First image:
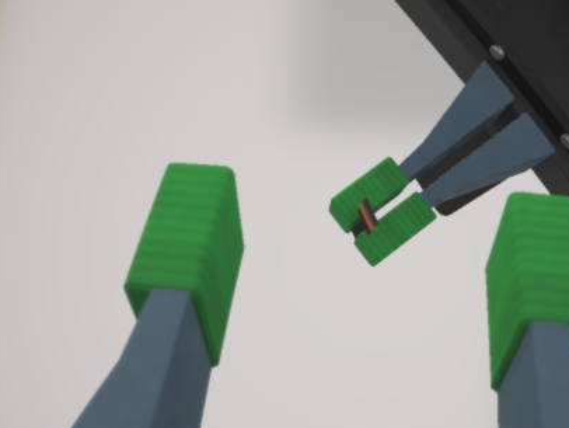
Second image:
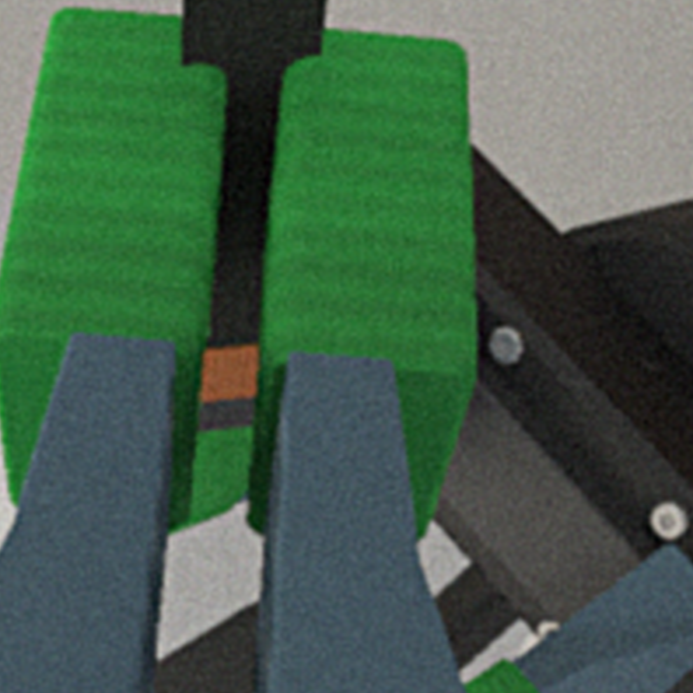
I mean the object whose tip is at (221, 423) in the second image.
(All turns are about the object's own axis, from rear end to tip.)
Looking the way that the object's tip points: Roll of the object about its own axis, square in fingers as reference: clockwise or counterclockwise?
Counterclockwise
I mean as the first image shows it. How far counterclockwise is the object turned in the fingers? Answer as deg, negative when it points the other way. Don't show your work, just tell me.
-12.5
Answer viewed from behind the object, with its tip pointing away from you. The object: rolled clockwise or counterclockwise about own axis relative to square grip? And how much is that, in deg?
Counterclockwise, 12.5°
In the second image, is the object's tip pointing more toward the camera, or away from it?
Away
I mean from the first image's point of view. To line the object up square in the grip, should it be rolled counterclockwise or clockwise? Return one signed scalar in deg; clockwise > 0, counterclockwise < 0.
-12.5
